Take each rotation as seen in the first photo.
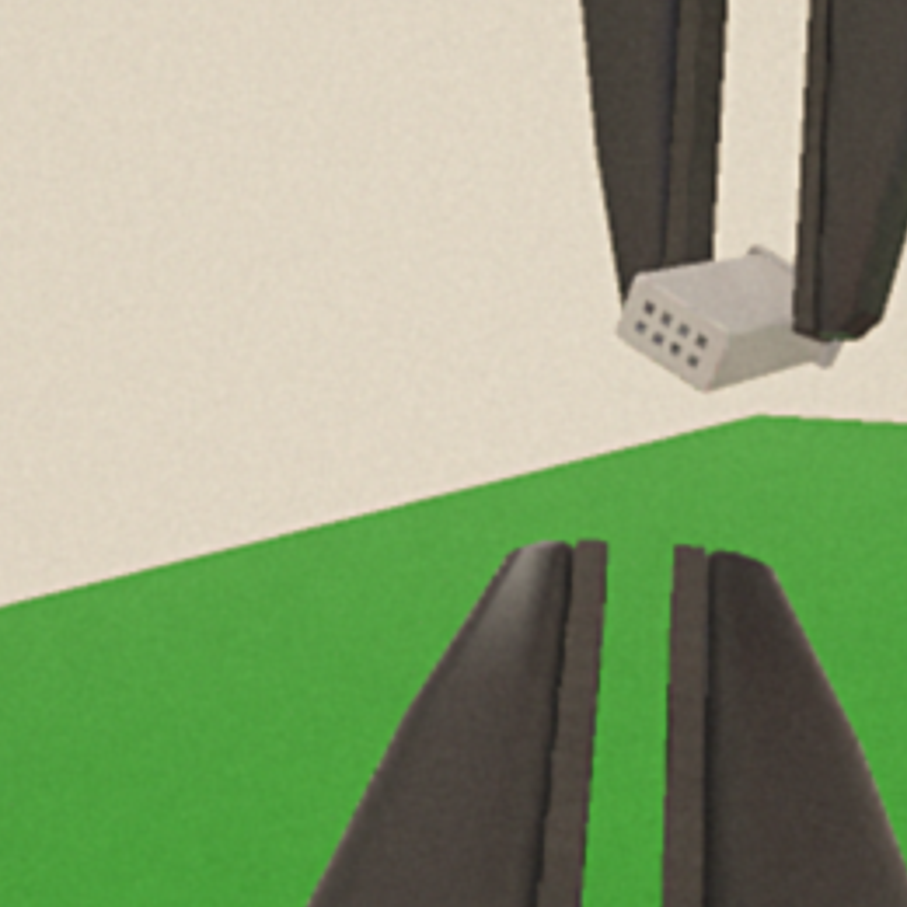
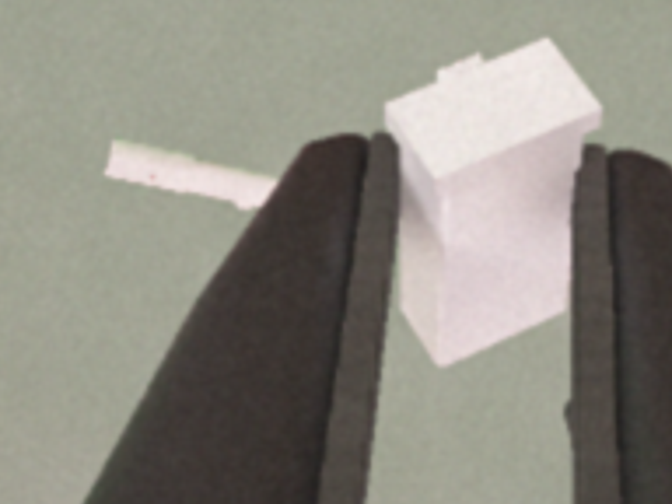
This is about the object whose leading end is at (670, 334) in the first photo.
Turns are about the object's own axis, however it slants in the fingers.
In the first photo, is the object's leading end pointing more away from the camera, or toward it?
Toward
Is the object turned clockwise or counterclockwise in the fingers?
Clockwise
